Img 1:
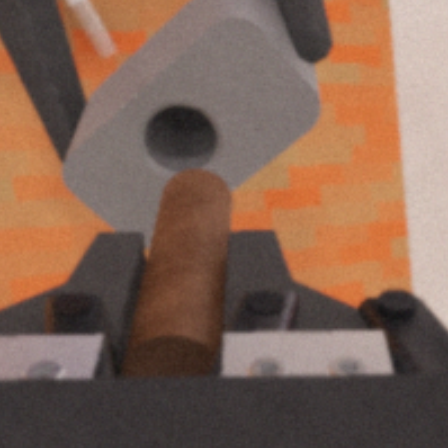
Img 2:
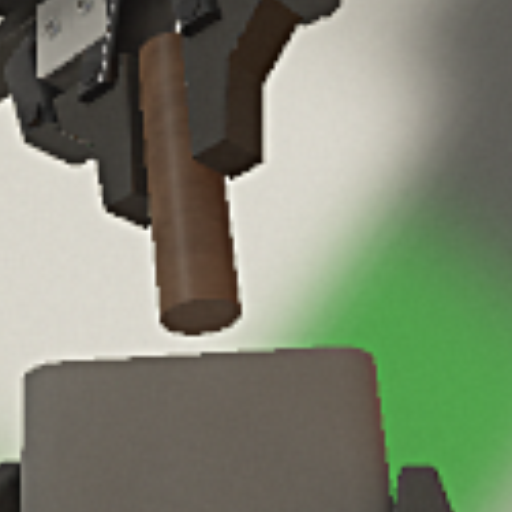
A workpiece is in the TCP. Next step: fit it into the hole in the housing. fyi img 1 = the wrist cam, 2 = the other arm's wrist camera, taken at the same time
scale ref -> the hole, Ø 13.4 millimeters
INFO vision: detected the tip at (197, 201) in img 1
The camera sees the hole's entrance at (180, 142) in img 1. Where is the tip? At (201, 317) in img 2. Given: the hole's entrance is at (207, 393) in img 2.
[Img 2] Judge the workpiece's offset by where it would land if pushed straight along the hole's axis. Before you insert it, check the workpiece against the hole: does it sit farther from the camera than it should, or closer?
Farther
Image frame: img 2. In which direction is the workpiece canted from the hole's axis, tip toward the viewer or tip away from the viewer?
away
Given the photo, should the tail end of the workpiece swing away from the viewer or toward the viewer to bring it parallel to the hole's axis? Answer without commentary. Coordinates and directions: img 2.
away
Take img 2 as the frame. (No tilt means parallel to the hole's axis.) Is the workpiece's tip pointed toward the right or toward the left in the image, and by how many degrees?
Toward the right, 4°
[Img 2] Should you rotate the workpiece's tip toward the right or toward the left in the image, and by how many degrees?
Toward the left, 4°
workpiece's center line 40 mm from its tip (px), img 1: (178, 336)
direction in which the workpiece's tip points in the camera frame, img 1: [0.00, -0.52, 0.85]
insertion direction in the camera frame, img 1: [0.00, -0.60, 0.80]
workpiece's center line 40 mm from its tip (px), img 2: (178, 96)
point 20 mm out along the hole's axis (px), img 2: (201, 269)
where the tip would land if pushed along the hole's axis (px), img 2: (205, 410)
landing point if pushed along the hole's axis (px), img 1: (201, 160)
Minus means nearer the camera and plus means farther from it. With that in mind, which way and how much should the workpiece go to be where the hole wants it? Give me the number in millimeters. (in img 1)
-3 mm
